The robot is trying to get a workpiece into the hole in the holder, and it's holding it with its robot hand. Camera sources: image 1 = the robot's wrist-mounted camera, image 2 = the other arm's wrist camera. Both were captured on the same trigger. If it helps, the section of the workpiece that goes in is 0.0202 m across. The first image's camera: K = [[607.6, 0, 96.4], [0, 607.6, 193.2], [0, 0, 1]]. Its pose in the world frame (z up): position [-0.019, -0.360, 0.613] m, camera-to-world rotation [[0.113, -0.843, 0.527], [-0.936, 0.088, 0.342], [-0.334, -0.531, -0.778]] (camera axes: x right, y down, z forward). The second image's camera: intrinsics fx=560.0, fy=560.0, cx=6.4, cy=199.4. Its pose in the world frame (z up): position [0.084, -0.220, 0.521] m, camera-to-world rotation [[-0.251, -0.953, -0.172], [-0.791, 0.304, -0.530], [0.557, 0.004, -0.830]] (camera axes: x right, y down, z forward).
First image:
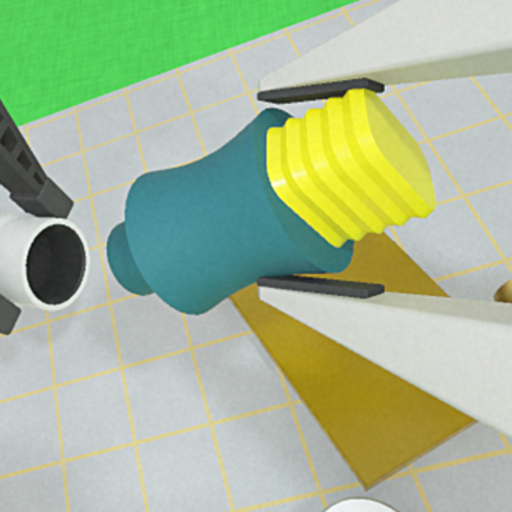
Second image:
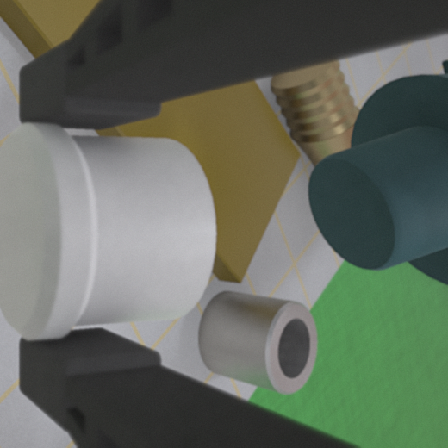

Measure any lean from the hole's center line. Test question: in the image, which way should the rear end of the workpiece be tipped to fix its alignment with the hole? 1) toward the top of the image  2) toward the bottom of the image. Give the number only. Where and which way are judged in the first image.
2
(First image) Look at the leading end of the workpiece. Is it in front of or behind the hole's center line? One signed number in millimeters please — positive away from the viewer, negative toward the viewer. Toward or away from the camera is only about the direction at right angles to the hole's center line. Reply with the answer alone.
-2.9
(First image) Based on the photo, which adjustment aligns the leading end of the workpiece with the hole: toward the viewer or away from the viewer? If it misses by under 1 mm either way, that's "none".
away
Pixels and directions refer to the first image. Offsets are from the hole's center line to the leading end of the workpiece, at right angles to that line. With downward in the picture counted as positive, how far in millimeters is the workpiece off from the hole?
-3.7 mm
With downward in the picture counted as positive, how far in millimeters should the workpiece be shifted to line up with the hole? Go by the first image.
+3.7 mm
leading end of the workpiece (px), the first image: (132, 259)
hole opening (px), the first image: (57, 264)
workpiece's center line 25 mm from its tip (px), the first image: (207, 228)
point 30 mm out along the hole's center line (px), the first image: (131, 273)
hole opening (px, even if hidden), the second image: (159, 228)
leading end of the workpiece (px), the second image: (347, 213)
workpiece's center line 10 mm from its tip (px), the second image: (402, 195)
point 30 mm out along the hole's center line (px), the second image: (315, 225)
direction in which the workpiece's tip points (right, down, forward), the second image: [-0.95, 0.31, -0.07]
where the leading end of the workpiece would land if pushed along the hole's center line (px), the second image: (174, 215)
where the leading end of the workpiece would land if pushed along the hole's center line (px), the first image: (51, 251)
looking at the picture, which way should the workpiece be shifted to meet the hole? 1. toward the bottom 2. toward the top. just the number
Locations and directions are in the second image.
1
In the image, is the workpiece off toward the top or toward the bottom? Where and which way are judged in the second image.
Top
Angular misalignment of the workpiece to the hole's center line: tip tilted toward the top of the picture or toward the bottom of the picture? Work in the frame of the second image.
down
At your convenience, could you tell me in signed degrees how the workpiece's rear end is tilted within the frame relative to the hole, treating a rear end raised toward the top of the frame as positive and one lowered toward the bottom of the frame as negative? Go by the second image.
+17°
